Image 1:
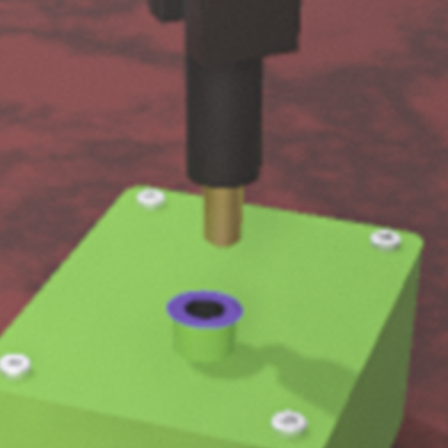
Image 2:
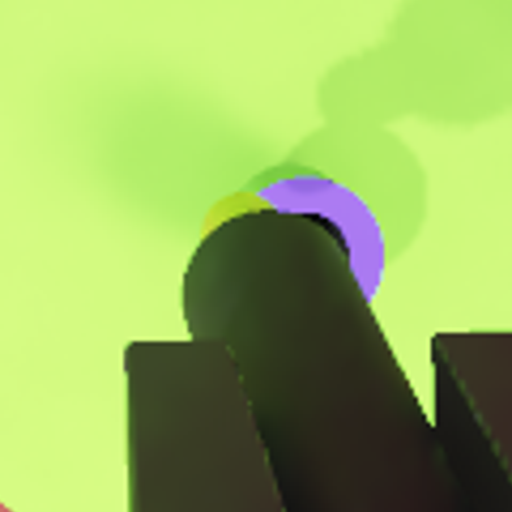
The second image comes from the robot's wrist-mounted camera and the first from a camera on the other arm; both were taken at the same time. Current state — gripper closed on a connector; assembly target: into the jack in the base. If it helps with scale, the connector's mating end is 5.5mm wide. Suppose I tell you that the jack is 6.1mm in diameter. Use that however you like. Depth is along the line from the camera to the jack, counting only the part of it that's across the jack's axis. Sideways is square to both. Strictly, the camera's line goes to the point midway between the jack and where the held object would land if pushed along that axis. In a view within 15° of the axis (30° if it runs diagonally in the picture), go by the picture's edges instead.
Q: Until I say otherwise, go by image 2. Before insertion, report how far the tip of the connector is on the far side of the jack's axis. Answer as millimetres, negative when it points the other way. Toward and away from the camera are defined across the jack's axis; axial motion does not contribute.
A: -6.3

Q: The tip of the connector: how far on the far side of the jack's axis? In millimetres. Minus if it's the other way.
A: -6.3

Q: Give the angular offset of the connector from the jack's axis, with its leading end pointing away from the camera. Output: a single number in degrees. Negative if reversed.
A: -2

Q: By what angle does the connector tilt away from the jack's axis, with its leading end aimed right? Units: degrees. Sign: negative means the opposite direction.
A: 1

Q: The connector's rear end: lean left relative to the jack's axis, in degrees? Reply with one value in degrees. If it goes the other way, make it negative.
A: 1
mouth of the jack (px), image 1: (204, 309)
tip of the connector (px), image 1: (222, 241)
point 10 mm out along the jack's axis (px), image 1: (207, 246)
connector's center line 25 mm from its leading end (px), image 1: (224, 79)
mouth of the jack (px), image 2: (305, 256)
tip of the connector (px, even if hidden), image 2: (241, 229)
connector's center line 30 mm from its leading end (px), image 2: (325, 438)
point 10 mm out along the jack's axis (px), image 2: (333, 309)
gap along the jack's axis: 7.4 mm
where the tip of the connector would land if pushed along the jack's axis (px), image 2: (224, 193)
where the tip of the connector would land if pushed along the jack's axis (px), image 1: (220, 287)
